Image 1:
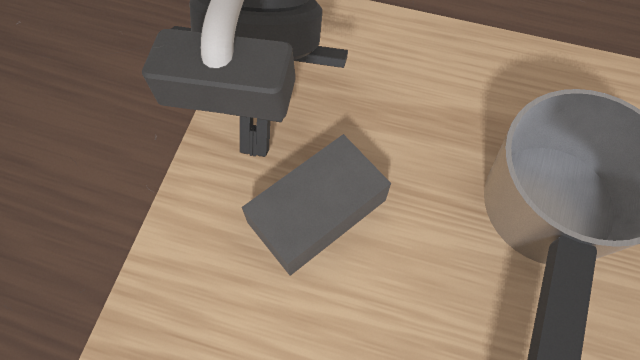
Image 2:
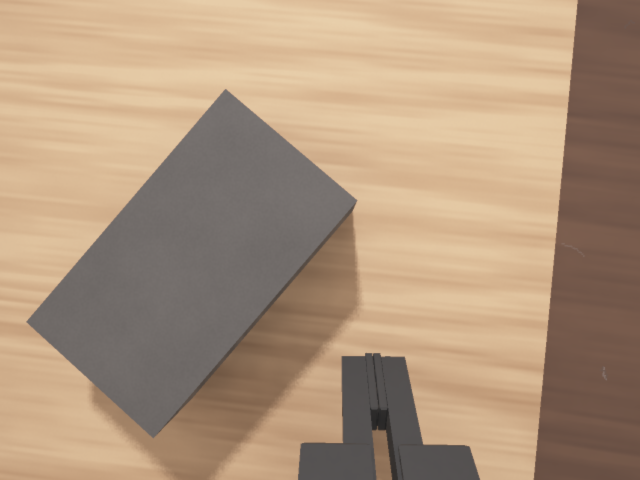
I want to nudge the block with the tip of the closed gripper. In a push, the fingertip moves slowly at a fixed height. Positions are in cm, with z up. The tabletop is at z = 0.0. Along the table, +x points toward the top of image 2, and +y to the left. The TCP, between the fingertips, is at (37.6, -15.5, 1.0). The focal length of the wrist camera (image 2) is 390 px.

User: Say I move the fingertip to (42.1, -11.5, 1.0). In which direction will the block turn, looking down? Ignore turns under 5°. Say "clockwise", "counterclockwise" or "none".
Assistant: counterclockwise

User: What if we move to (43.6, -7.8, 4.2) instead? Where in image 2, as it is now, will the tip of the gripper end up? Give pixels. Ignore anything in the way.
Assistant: (90, 169)
